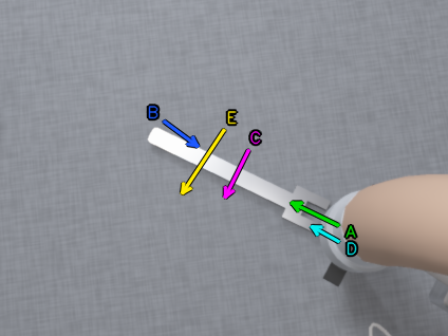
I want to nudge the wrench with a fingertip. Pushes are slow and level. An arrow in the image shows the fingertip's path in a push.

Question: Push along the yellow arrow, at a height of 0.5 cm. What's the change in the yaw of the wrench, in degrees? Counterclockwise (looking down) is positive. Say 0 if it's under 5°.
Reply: 28
